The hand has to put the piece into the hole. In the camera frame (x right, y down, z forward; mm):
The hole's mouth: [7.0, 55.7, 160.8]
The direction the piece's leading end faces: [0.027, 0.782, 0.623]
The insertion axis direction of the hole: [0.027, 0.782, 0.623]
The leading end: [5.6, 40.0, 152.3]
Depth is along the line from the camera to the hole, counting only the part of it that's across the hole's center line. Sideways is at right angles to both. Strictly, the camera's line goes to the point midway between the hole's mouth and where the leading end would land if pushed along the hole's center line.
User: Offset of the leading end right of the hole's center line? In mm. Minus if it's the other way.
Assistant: -1
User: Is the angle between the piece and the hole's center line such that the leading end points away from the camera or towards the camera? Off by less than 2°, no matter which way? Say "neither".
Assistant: neither
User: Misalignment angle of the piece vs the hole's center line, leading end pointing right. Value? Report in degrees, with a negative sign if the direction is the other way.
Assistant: 0
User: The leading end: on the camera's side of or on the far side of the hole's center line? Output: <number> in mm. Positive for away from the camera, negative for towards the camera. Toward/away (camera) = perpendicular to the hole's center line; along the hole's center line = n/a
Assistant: 3
